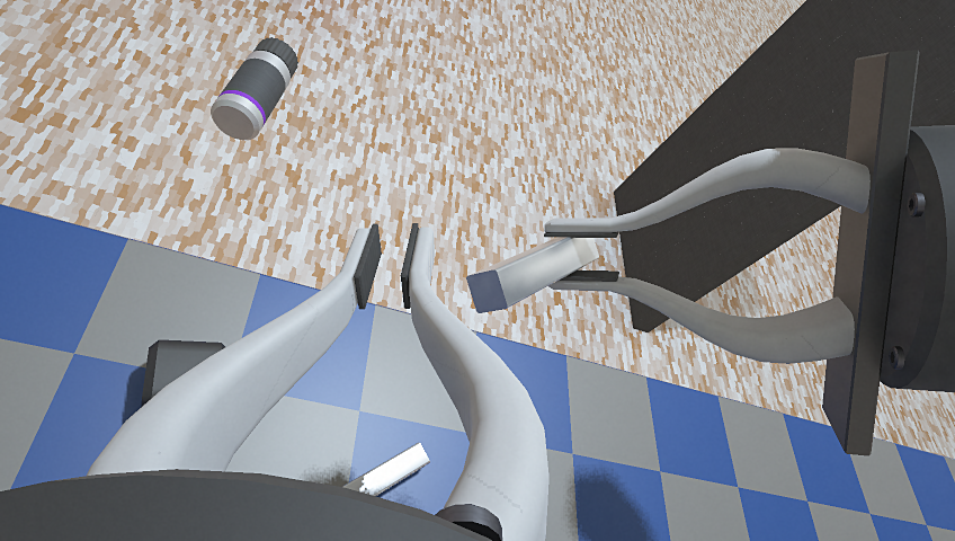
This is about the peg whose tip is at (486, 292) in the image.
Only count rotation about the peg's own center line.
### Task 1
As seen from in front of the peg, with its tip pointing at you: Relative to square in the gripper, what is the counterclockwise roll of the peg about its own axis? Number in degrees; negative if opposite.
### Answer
17

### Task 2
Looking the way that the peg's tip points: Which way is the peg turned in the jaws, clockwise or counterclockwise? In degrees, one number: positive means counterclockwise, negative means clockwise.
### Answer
-17

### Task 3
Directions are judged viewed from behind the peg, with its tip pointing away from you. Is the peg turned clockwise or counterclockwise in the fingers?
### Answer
clockwise

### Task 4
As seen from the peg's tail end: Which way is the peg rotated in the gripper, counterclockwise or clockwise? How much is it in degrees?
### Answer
clockwise, 17 degrees
